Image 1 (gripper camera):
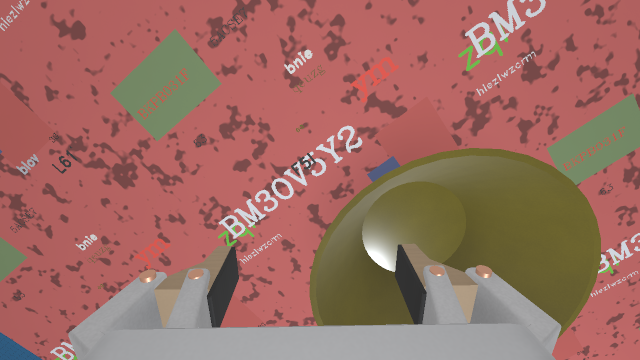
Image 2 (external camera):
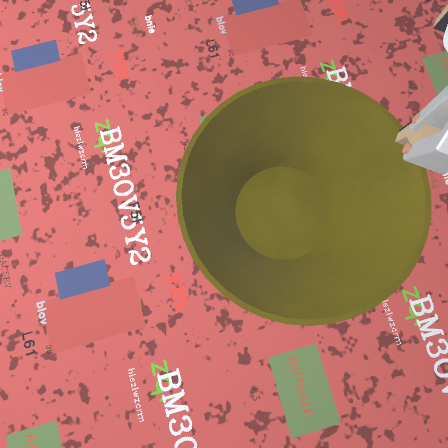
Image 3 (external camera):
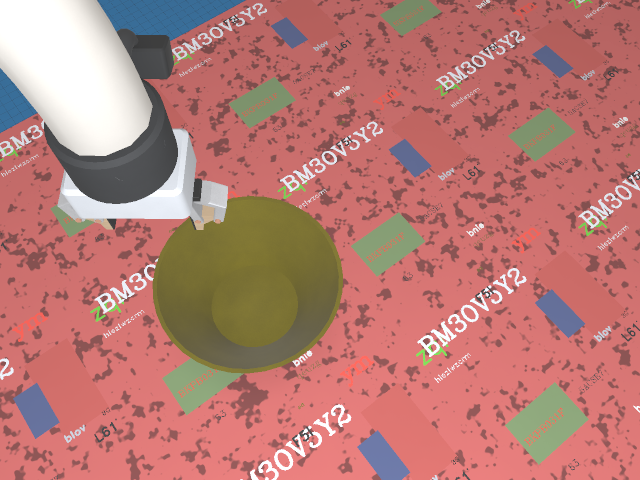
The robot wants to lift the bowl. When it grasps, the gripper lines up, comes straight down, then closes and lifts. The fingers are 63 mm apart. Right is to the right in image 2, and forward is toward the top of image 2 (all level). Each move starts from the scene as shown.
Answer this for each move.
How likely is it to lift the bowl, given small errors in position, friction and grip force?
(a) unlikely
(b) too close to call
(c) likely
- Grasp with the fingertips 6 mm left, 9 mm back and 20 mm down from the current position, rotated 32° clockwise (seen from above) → a
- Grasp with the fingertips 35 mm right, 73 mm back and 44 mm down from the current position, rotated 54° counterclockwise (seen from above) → a
